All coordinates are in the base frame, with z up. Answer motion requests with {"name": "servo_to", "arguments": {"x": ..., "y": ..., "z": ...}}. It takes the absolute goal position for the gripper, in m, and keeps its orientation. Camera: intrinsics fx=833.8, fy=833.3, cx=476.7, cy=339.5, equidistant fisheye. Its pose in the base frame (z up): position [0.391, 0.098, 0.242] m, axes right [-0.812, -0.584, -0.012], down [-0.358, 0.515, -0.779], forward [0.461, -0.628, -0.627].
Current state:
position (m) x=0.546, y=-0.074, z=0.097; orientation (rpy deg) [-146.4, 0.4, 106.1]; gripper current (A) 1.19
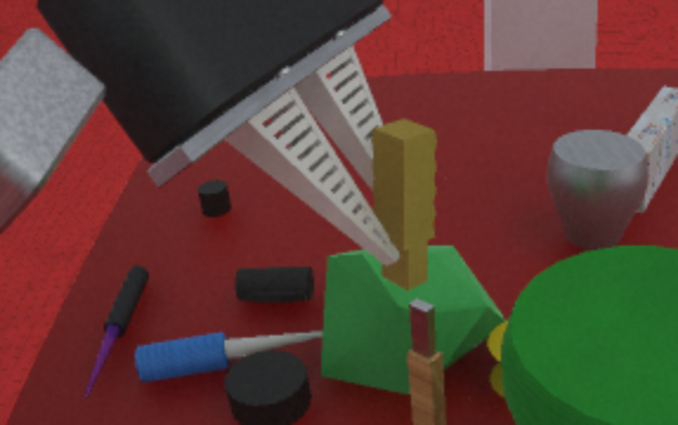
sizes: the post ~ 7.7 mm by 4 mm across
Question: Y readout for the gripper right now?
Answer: -0.074 m
